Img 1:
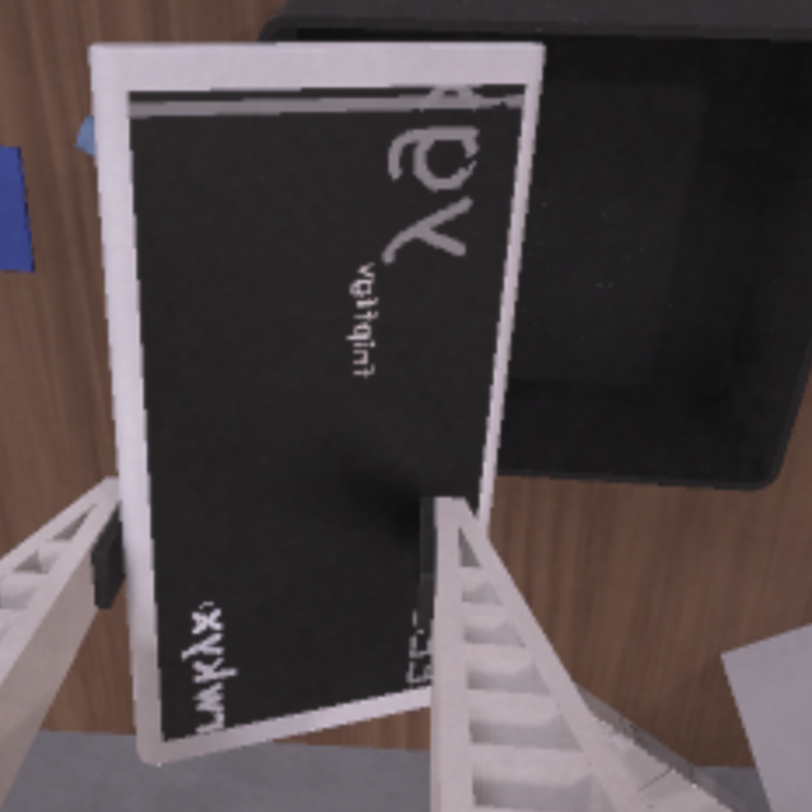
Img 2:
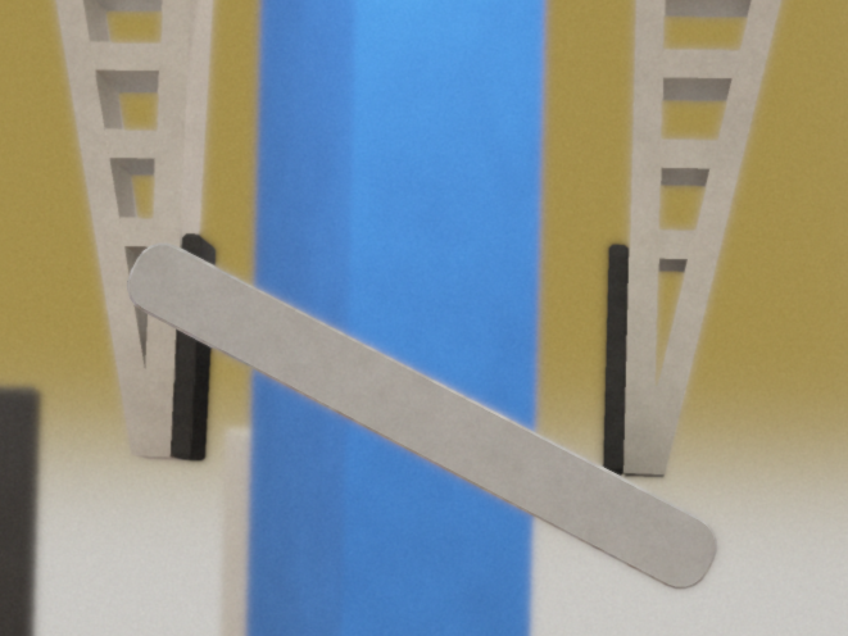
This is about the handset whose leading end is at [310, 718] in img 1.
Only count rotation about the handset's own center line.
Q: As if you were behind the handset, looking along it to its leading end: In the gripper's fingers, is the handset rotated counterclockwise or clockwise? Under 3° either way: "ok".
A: counterclockwise

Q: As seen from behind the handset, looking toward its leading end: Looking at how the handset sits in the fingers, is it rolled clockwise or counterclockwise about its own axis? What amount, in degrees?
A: counterclockwise, 26°

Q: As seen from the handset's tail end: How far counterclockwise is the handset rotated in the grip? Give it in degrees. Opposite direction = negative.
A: 26

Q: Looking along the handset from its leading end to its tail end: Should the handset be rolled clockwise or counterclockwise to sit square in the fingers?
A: counterclockwise
